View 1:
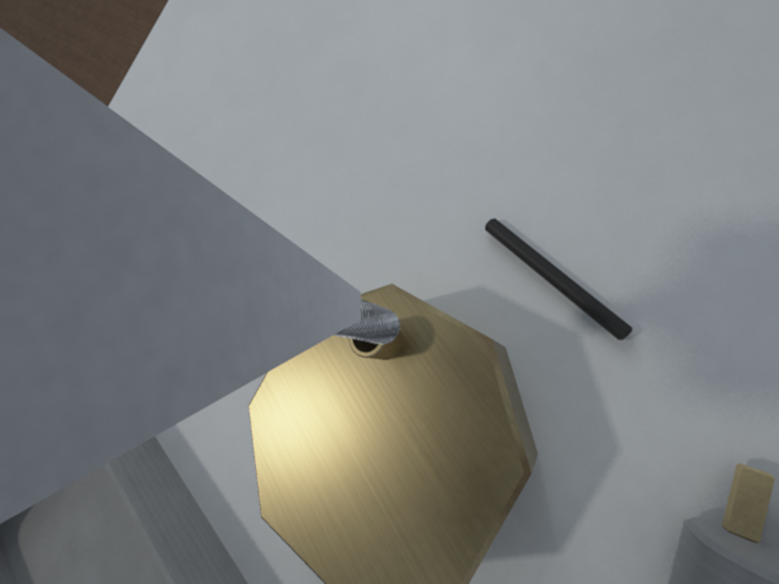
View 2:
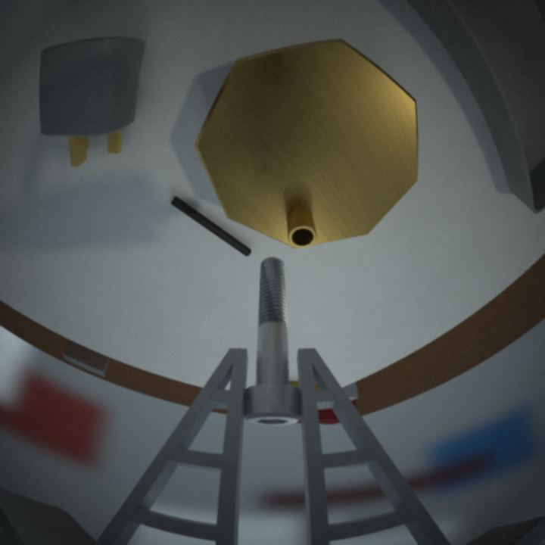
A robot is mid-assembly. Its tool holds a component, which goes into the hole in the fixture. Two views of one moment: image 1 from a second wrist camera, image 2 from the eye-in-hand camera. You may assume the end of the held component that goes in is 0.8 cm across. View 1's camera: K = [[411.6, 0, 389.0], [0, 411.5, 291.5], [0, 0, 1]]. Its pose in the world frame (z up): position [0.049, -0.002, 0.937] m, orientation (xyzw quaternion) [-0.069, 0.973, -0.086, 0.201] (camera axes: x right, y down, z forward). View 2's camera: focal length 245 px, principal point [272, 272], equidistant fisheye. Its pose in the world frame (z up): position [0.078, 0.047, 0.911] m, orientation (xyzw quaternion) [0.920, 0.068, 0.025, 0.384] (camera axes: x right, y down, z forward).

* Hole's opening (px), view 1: [366, 336]
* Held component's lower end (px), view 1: [384, 326]
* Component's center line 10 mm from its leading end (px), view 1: [364, 321]
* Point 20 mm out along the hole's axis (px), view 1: [326, 328]
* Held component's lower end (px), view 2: [272, 265]
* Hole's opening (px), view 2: [302, 237]
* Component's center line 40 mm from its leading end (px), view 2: [272, 386]
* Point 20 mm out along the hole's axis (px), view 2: [308, 276]
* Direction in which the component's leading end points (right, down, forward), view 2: [0.00, -0.71, 0.71]
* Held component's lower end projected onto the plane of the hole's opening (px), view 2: [272, 239]
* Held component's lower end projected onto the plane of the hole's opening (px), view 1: [405, 333]
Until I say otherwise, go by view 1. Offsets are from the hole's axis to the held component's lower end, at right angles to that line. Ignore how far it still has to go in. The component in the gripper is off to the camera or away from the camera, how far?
To the camera, 10 mm.
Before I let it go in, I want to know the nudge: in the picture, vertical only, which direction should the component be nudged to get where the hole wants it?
Down
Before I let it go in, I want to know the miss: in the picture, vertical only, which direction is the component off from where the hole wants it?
Up
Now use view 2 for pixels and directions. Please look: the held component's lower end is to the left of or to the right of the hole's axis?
Left
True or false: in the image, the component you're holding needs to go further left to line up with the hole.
False
